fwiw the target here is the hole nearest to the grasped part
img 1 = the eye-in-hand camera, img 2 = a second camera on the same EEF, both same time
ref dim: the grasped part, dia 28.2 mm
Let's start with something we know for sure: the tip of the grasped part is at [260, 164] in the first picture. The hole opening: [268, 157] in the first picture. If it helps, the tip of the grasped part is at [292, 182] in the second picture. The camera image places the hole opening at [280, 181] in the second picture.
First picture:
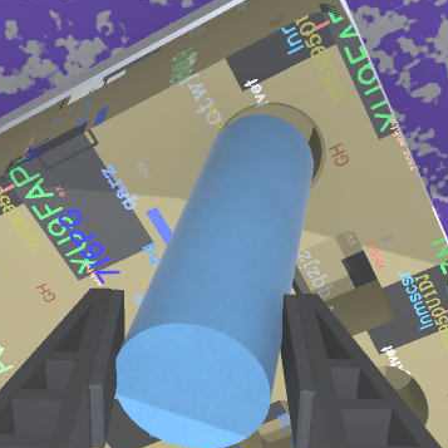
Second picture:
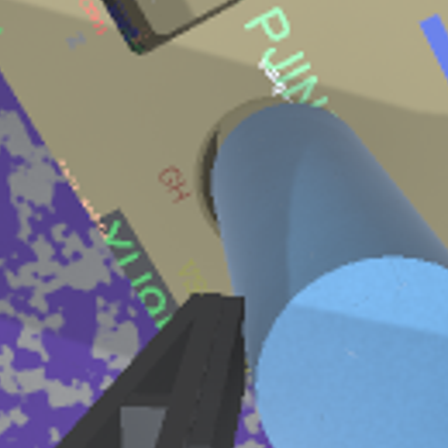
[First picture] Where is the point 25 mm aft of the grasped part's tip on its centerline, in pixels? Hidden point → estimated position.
[247, 206]

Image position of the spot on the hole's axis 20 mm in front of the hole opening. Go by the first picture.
[272, 188]

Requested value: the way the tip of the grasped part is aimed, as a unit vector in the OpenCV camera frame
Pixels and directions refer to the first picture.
[0.20, -0.54, 0.82]

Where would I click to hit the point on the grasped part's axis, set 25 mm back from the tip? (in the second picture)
[308, 218]

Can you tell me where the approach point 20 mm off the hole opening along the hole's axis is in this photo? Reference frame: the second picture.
[271, 210]

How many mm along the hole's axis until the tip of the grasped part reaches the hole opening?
3.6 mm

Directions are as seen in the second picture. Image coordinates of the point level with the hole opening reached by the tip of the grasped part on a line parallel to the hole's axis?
[293, 177]

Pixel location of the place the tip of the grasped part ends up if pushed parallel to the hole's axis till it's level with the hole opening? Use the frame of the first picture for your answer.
[260, 159]

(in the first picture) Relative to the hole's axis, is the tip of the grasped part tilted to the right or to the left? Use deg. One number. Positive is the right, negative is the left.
10

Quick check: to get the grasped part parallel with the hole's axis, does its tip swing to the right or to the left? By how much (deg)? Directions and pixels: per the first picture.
10° left

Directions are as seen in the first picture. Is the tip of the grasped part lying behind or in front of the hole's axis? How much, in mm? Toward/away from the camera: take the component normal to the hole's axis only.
0.3 mm behind
